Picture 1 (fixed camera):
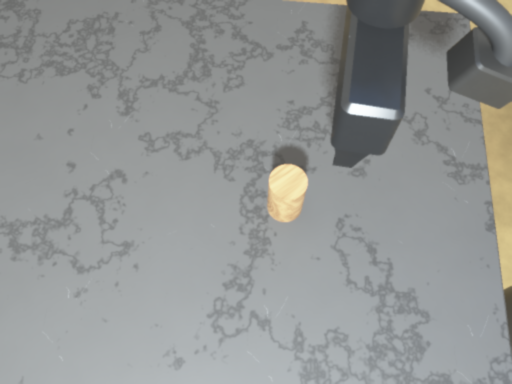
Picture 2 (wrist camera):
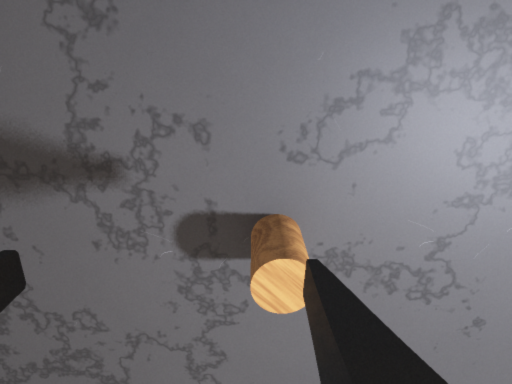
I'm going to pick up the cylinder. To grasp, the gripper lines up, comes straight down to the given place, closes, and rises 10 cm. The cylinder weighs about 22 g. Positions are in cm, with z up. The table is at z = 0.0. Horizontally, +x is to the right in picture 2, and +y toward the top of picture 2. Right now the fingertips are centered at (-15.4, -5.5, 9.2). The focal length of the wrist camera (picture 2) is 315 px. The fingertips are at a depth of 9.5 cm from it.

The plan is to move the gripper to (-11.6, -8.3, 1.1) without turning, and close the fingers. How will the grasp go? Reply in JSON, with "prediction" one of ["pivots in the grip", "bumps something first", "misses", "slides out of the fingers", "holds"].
{"prediction": "holds"}

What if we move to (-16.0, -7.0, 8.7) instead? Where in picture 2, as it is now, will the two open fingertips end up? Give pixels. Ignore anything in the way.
(25, 296) and (281, 303)
